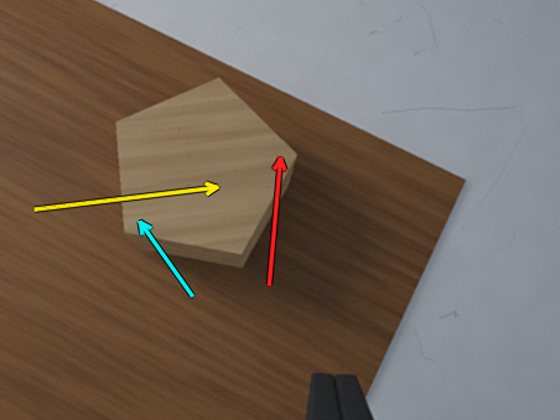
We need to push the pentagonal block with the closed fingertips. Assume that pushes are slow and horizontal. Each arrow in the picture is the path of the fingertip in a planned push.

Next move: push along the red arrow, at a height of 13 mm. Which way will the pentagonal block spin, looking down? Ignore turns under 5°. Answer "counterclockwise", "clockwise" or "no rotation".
counterclockwise
